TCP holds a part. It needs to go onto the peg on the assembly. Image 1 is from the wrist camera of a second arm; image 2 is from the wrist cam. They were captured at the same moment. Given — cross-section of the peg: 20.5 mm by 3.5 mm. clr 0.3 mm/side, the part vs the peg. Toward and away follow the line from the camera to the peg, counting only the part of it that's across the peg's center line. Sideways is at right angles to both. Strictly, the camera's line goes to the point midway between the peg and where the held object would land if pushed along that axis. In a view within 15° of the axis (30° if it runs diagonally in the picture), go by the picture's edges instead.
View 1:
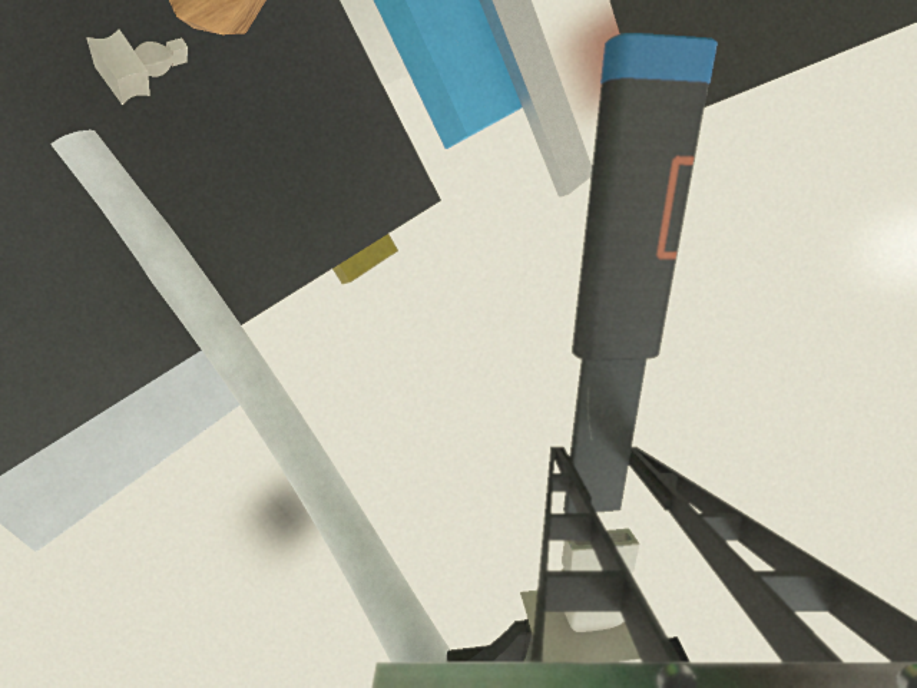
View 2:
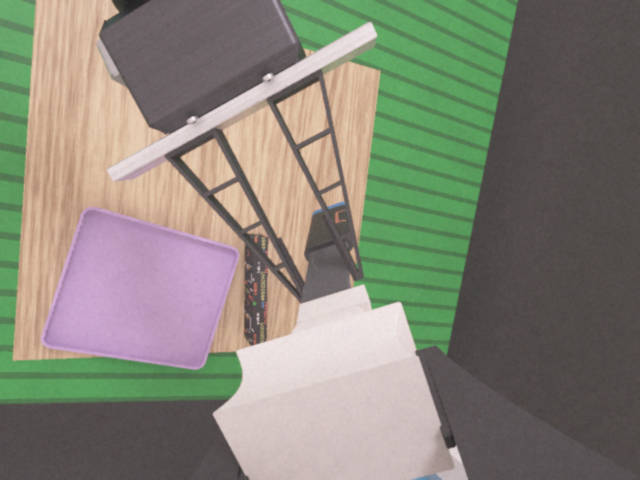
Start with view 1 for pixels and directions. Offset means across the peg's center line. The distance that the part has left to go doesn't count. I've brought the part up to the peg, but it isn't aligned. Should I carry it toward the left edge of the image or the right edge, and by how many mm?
The left edge, 4.7 mm
